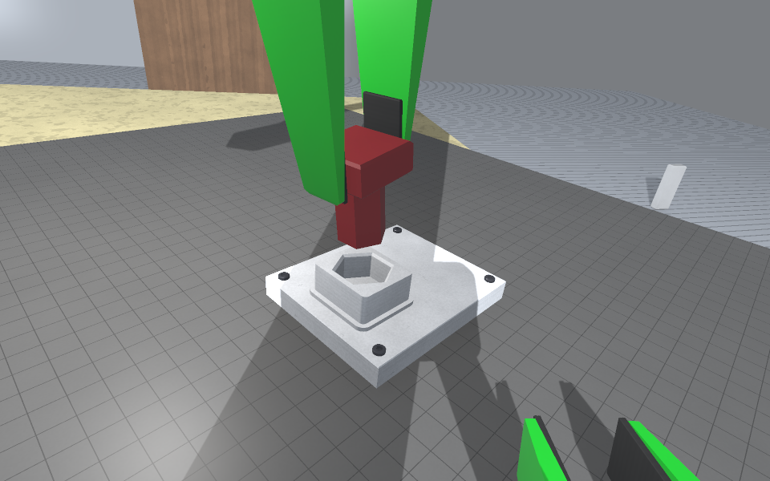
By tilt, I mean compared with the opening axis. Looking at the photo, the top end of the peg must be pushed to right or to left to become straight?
right

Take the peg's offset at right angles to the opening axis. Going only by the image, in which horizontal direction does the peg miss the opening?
Leftward

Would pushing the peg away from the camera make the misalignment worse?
Yes

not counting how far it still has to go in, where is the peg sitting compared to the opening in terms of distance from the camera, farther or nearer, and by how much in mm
farther, 9.6 mm

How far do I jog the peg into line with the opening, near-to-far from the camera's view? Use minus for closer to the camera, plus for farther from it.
-9.6 mm

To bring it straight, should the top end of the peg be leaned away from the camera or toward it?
Lean it 5 degrees away from the camera.

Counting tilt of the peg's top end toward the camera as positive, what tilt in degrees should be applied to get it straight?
-5°

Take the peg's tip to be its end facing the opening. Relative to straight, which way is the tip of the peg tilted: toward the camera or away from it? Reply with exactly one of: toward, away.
away

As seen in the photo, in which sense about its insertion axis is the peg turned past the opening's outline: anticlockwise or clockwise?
anticlockwise

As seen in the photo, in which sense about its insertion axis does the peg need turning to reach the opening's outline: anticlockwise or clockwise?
clockwise
